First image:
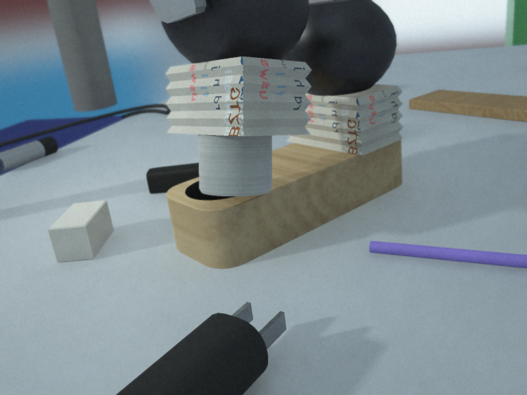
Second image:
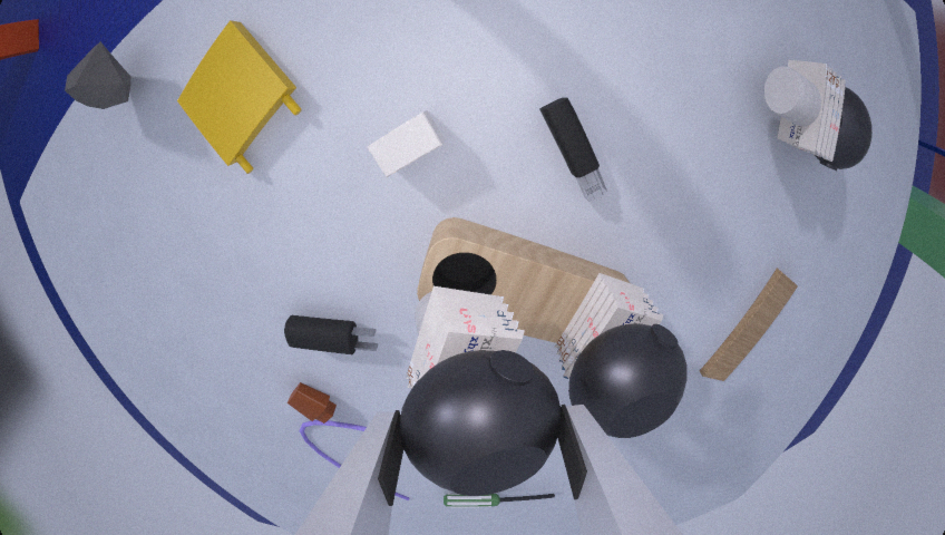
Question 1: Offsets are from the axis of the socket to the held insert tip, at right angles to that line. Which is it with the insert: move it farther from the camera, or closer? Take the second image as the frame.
Move it closer to the camera, 17.0 mm.
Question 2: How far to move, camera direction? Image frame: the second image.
17.0 mm toward the camera.
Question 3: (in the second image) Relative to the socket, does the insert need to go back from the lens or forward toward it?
Forward toward the lens, 17.0 mm.
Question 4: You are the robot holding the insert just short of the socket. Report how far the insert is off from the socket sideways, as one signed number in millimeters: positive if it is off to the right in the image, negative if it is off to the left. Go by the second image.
-10.0 mm
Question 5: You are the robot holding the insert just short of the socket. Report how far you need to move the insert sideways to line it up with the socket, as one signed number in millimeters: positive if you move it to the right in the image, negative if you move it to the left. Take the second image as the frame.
+10.0 mm
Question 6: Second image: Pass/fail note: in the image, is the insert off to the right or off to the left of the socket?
Off to the left
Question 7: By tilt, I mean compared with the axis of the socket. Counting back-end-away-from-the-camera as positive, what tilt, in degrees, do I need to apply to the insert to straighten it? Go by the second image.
2 degrees
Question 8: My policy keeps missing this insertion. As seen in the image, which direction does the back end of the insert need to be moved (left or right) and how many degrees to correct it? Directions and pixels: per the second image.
Left, 14 degrees
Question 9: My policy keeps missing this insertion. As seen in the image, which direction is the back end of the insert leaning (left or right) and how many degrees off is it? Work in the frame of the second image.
Right, 14 degrees
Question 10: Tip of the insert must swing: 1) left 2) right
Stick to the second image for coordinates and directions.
2
